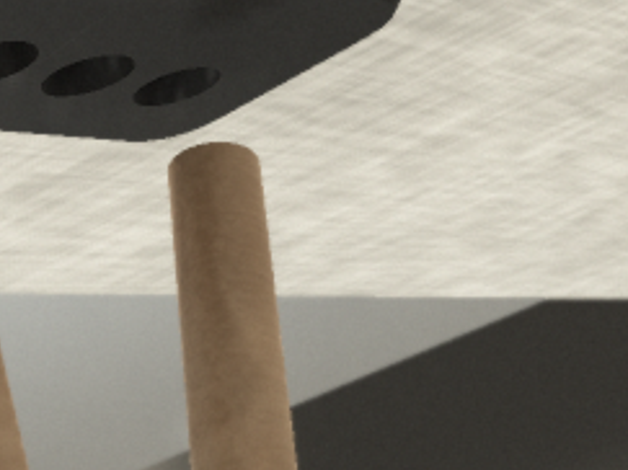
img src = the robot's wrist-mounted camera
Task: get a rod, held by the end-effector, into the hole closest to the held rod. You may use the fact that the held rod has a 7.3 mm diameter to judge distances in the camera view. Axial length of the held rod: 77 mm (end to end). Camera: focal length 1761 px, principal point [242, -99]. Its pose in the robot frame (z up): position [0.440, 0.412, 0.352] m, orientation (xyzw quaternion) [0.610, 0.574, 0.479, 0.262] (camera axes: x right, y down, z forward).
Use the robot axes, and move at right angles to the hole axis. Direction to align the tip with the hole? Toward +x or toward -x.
+x
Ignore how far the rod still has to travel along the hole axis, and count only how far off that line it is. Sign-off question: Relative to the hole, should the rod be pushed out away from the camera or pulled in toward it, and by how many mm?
Out away from the camera, 2.8 mm
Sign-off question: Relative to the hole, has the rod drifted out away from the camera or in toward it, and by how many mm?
In toward the camera, 2.8 mm
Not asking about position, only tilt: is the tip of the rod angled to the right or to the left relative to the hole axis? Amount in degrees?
Right, 9°
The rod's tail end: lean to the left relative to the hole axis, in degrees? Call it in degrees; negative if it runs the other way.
9
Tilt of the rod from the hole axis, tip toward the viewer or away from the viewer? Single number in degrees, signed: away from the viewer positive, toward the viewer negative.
17
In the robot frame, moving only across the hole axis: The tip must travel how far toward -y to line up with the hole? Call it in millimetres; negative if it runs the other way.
0.5
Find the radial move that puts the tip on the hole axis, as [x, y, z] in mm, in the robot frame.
[3.0, -0.5, 0.0]
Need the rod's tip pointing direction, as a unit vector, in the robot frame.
[0.26, 0.21, -0.94]
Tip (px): [213, 168]
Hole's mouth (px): [176, 87]
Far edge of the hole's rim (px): [181, 100]
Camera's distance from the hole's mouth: 14.4 cm
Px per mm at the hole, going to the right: 12.3
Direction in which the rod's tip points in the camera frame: [-0.10, -0.75, 0.66]
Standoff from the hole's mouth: 8.2 mm
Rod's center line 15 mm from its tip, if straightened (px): [269, 354]
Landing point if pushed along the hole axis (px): [185, 72]
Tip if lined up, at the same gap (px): [204, 181]
